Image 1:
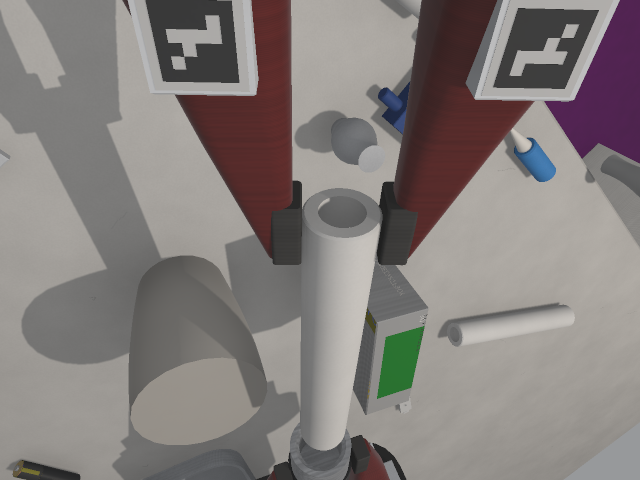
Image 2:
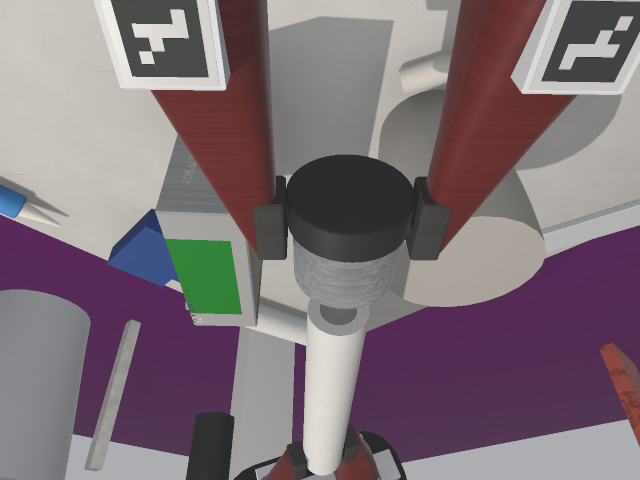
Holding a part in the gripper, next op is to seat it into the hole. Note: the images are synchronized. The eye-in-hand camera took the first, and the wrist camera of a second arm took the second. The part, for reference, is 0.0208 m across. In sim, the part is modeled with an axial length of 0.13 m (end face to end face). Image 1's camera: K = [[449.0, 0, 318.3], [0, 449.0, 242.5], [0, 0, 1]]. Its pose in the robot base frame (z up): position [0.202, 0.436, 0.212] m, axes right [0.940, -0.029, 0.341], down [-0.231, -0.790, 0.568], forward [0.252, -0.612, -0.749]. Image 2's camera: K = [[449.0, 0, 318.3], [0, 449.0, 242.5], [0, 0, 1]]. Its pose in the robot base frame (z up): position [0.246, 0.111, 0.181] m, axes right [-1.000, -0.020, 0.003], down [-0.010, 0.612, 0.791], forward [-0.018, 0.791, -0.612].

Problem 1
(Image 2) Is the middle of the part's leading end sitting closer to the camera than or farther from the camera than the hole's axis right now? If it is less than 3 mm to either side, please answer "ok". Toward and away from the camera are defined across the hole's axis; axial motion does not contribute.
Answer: ok
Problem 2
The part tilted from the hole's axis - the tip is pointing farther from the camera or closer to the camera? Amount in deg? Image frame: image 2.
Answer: 0 deg
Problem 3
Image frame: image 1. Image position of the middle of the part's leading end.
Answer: [322, 427]
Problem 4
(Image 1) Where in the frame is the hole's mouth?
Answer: [320, 443]
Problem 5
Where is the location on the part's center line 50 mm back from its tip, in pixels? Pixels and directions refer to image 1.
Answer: [327, 371]
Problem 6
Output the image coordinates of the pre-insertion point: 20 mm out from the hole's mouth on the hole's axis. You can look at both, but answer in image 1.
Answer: [321, 426]
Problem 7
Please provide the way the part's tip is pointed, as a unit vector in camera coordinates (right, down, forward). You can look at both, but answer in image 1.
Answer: [-0.03, 0.71, 0.70]
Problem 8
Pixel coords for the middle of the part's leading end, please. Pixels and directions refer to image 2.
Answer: [338, 309]
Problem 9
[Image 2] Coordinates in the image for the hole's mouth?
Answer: [343, 268]
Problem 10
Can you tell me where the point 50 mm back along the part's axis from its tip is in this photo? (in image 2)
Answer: [330, 382]
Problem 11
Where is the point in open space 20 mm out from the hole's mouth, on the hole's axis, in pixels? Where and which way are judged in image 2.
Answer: [340, 308]
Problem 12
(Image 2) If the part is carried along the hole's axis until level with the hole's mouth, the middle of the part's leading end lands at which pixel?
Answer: [341, 270]
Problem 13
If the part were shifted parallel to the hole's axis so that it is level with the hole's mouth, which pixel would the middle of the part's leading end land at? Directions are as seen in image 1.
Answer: [322, 444]
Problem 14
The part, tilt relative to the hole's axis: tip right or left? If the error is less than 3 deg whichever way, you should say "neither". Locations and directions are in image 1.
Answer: neither
